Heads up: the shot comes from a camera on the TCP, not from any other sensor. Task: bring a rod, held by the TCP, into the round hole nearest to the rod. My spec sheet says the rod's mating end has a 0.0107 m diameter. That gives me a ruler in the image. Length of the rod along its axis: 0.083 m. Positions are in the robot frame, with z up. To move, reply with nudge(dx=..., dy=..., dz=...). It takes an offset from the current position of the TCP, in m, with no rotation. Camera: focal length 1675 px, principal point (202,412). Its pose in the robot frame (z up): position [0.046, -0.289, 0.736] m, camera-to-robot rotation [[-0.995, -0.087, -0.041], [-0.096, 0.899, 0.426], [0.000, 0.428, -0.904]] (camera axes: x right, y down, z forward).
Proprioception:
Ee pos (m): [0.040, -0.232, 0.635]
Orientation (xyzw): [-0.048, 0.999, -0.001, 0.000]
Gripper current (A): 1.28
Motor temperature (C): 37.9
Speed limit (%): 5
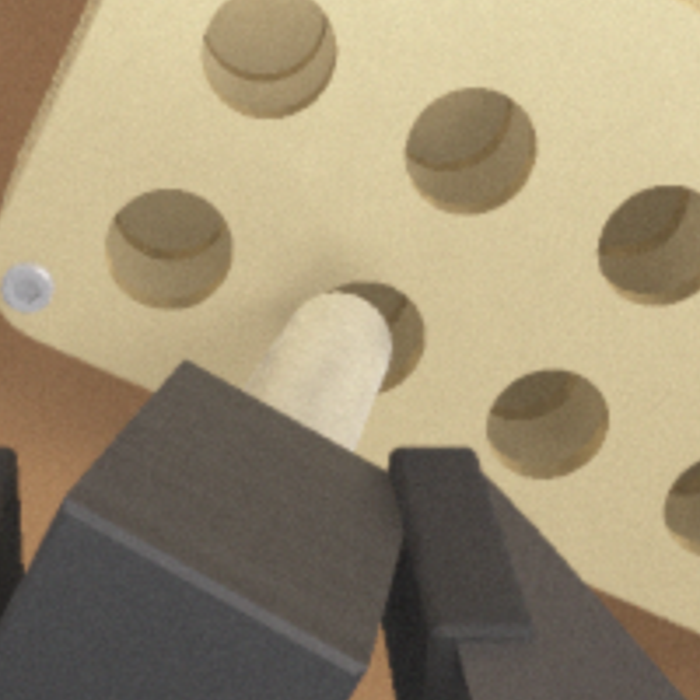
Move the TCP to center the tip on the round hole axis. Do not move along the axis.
nudge(dx=-0.003, dy=0.002, dz=0.000)

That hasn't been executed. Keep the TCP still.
nudge(dx=0.000, dy=0.000, dz=0.000)
